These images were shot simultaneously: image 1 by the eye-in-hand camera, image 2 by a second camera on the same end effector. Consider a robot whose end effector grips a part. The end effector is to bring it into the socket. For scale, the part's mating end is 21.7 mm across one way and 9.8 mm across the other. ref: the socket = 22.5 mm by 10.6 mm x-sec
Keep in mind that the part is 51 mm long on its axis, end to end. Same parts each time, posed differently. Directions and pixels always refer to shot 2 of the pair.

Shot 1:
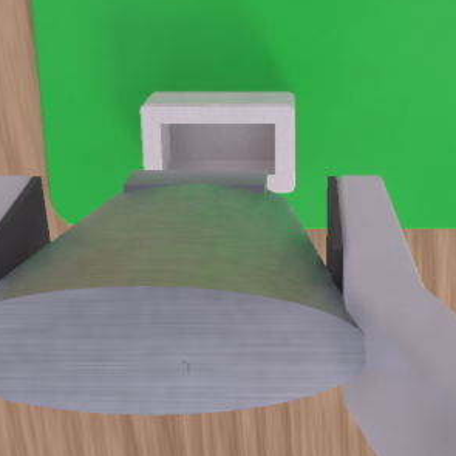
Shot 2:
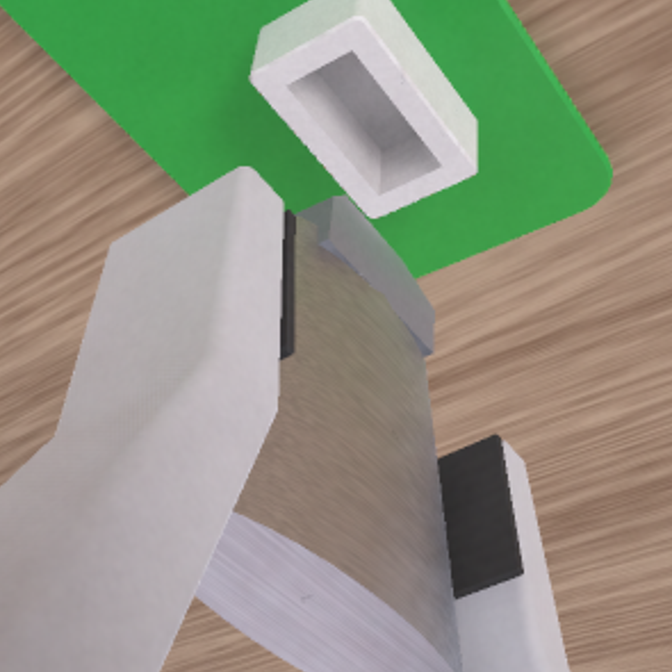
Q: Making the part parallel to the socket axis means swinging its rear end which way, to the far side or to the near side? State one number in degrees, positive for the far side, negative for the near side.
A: 0

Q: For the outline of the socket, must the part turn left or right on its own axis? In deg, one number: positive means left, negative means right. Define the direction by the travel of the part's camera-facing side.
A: 0
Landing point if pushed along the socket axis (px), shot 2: [366, 127]
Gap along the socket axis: 21 mm

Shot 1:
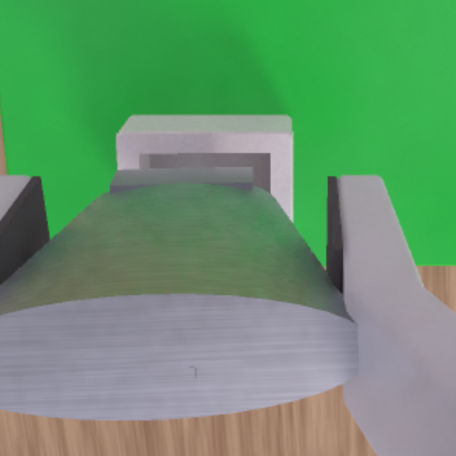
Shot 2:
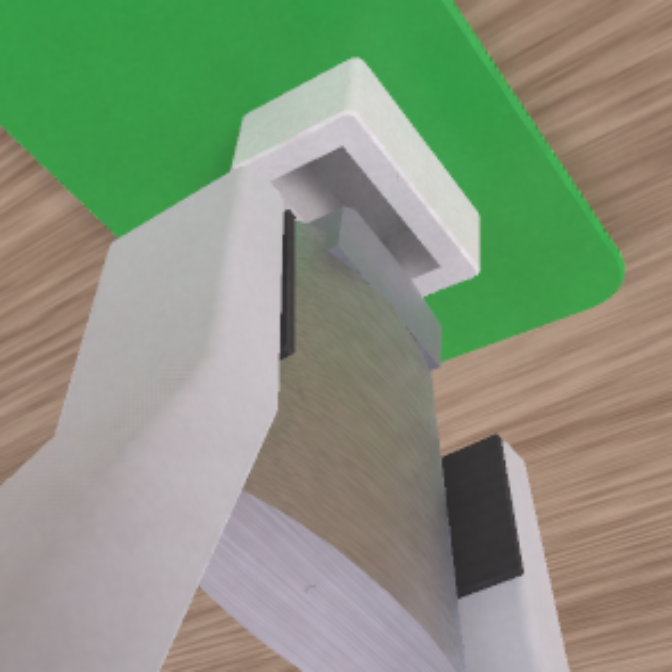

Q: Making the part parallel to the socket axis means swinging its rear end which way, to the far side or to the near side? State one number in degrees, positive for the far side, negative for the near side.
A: +3

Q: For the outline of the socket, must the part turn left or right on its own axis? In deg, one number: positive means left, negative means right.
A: 0
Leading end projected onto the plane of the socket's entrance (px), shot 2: [365, 240]
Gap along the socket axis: 2 mm

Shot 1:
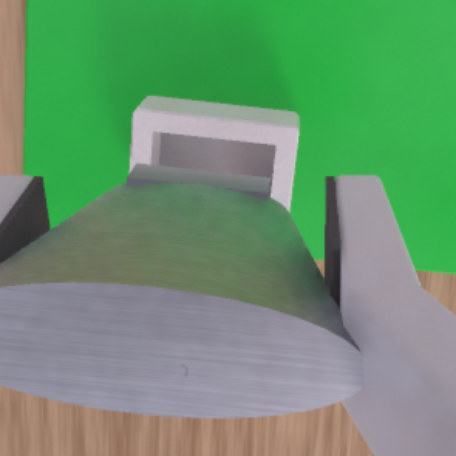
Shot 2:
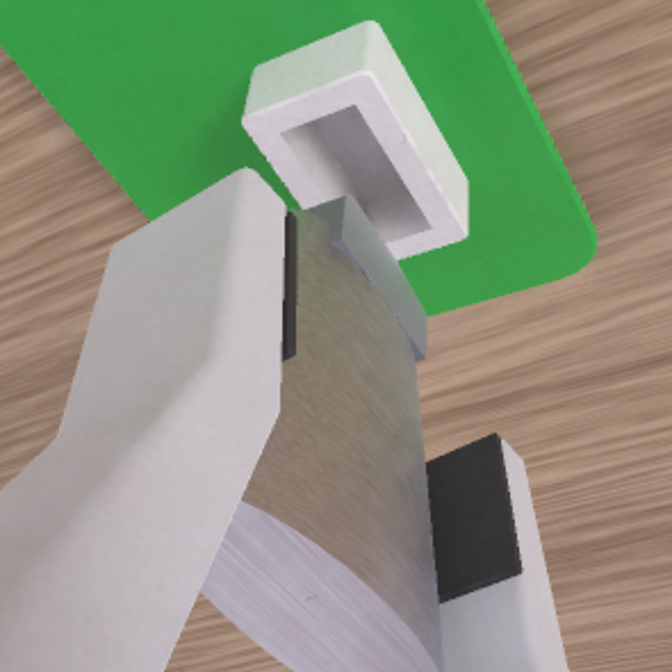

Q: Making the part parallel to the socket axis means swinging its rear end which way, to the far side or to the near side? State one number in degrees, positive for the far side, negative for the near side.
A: 0

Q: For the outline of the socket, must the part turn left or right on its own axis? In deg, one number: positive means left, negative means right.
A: 0
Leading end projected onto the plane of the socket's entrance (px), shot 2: [360, 181]
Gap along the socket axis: 10 mm
